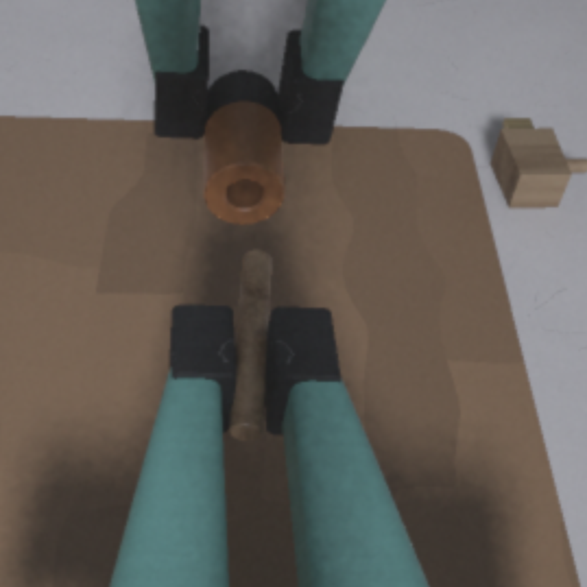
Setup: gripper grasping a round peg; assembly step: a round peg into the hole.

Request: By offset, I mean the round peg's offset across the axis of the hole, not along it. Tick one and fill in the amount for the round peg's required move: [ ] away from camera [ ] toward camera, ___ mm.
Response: Toward camera, 4 mm

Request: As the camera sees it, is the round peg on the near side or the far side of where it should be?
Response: the far side

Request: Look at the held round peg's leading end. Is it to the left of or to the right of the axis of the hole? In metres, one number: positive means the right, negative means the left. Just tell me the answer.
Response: 0.002

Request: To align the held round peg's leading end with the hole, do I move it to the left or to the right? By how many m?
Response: 0.002 m left

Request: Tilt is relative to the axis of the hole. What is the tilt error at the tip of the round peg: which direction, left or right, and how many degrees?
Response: Right, 5°

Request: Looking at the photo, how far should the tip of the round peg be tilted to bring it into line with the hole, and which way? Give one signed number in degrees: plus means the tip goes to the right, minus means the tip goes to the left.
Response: -5°

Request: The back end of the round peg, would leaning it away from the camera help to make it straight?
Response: No

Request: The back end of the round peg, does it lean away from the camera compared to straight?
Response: Yes
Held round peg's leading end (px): (257, 258)
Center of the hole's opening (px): (244, 195)
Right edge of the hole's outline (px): (263, 194)
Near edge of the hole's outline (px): (243, 181)
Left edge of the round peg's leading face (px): (242, 258)
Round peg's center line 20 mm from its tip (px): (251, 349)
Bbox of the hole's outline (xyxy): [225, 181, 263, 209]
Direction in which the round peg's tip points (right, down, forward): [0.10, -0.83, 0.54]
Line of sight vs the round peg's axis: 49°
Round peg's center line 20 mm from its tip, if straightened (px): (261, 345)
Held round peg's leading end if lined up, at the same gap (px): (246, 244)
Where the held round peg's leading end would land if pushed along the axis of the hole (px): (255, 210)
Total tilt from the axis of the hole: 6°
